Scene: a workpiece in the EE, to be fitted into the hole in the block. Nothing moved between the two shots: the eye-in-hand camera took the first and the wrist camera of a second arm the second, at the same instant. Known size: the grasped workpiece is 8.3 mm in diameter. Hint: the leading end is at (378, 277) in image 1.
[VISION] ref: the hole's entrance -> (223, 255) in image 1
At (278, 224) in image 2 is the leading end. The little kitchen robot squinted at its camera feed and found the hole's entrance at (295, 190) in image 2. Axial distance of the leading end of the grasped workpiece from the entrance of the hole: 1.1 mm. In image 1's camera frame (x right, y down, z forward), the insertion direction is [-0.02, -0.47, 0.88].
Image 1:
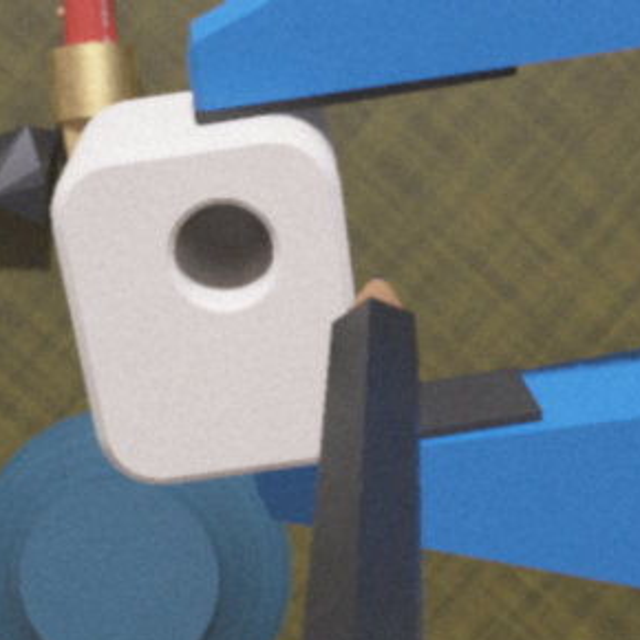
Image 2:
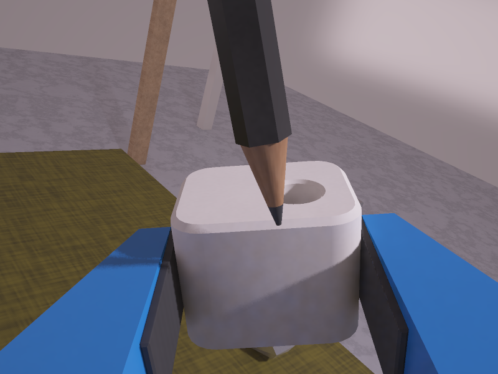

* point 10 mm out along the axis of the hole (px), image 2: (294, 139)
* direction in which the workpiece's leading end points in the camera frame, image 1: [0.06, -0.58, 0.81]
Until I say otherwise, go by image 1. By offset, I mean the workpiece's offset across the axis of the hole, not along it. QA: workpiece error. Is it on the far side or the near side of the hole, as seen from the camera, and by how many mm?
Far side, 3.0 mm
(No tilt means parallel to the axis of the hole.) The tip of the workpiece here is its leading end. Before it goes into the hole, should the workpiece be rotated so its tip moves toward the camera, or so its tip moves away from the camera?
It should be rotated so its tip moves away from the camera.
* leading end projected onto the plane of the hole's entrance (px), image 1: (377, 274)
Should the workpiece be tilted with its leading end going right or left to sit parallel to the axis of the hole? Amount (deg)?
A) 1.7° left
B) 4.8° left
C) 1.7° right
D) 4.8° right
B
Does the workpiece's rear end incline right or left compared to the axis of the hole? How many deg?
left, 4.8°
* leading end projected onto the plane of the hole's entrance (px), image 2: (279, 230)
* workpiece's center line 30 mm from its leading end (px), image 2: (243, 23)
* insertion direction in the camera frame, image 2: [0.07, 0.91, 0.41]
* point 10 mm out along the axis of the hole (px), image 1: (221, 285)
